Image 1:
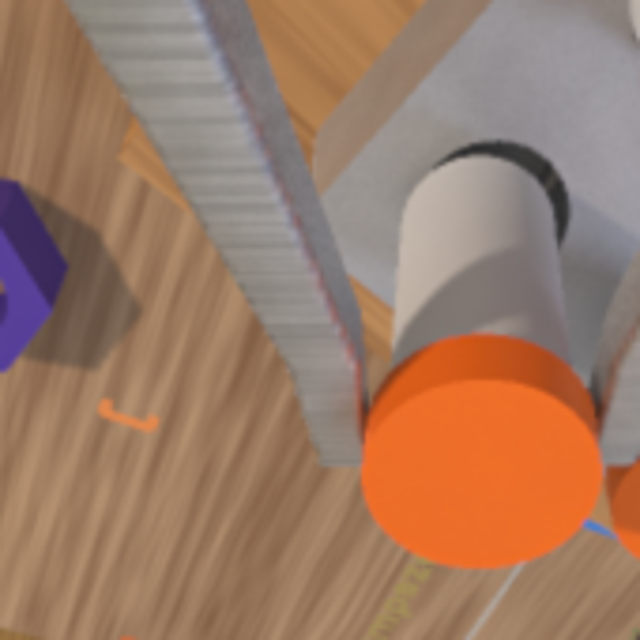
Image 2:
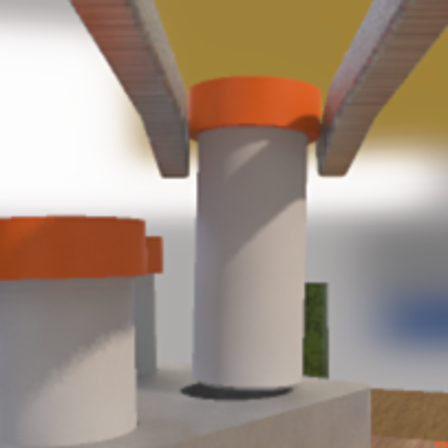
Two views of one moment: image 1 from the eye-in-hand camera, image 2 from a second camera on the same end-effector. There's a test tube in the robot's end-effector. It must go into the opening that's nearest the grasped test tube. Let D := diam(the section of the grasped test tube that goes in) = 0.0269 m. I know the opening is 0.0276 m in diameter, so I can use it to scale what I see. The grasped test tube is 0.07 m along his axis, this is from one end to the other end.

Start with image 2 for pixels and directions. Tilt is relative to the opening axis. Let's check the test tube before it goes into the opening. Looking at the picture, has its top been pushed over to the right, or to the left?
Right
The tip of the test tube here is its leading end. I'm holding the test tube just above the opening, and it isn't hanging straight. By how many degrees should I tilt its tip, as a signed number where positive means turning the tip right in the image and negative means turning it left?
3°
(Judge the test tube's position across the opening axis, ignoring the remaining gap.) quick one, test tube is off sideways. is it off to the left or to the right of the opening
to the right
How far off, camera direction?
1.3 mm too far from the camera.
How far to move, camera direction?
1.3 mm toward the camera.
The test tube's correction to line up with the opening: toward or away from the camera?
Toward
